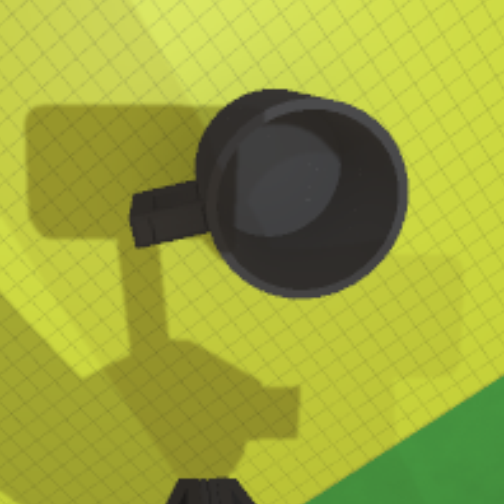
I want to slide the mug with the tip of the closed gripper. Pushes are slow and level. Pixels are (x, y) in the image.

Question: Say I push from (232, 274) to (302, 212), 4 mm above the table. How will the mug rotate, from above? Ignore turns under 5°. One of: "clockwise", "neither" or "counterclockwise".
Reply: counterclockwise
